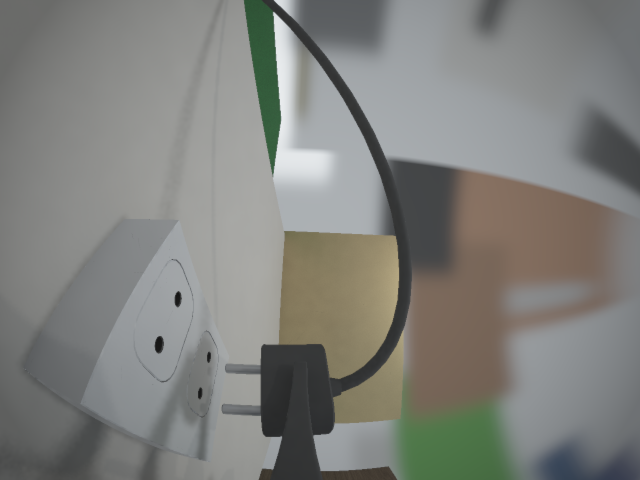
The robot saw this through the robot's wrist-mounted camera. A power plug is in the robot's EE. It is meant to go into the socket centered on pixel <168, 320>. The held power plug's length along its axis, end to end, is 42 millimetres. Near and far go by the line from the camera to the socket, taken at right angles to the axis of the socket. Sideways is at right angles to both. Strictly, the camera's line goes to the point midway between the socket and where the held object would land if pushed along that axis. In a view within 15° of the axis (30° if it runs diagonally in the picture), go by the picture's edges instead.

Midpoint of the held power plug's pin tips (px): [223, 387]
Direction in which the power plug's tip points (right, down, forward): [-0.98, -0.03, -0.17]
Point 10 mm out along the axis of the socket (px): [195, 324]
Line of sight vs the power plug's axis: 79°
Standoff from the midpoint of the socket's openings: 13 mm
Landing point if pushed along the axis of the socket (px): [196, 383]
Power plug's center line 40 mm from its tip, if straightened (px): [322, 395]

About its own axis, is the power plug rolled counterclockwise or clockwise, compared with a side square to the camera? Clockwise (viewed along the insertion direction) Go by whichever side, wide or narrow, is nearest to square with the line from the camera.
Clockwise

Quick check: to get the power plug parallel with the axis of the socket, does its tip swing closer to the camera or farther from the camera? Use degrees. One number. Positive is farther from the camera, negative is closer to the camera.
6

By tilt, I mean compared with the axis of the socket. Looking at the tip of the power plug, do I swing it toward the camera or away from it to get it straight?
Away

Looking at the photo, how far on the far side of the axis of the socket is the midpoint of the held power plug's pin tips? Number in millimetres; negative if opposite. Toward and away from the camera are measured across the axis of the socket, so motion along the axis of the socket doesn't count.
30

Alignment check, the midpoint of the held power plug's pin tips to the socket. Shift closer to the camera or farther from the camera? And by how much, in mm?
Closer, 30 mm

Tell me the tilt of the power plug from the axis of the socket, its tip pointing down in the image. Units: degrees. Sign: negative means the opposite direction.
4

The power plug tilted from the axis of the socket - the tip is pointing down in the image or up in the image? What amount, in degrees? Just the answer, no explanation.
Down, 4°
